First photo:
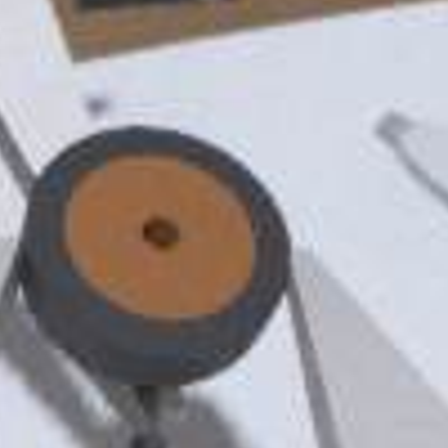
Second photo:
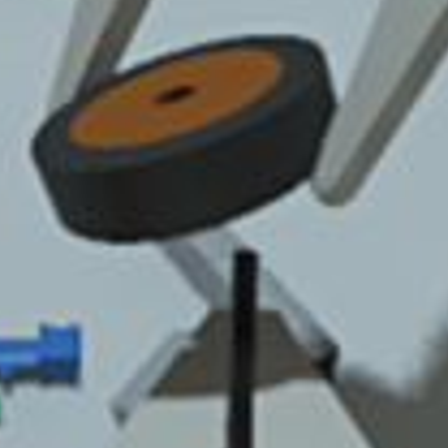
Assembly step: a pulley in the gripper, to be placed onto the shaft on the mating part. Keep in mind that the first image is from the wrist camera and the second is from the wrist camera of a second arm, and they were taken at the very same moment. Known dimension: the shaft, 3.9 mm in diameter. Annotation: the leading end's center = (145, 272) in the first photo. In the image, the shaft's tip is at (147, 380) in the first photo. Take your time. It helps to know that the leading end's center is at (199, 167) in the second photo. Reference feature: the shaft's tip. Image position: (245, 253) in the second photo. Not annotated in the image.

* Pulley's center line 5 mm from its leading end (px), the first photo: (153, 253)
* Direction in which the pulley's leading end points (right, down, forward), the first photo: [-0.24, 0.49, 0.84]
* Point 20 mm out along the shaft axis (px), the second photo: (249, 114)
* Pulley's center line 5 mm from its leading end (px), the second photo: (187, 132)
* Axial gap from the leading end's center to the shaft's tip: 16.0 mm
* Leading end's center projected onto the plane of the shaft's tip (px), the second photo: (199, 285)
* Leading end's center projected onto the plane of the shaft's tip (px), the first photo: (146, 305)
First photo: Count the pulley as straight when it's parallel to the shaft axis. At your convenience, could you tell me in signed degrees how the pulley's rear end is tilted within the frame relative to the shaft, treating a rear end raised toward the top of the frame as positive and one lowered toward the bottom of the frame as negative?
+13°
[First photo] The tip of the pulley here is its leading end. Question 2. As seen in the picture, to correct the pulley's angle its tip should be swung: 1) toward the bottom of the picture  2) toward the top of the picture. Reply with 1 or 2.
2
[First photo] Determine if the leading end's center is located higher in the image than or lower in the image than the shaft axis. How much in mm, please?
12.0 mm higher
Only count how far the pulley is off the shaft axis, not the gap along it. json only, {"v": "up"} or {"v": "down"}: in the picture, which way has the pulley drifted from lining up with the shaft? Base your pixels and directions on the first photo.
{"v": "up"}
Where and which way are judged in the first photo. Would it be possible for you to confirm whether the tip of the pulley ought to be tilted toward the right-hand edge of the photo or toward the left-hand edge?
It ought to be tilted toward the right-hand edge.
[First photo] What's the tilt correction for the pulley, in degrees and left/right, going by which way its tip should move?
13° right
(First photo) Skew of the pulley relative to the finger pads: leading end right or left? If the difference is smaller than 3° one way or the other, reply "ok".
Left
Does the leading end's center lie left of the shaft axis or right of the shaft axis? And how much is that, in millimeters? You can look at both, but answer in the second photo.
6.1 mm left
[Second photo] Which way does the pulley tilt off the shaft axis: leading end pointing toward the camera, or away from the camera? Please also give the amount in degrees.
5° away
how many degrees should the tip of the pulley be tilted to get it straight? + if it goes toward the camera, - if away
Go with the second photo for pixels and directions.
+5°
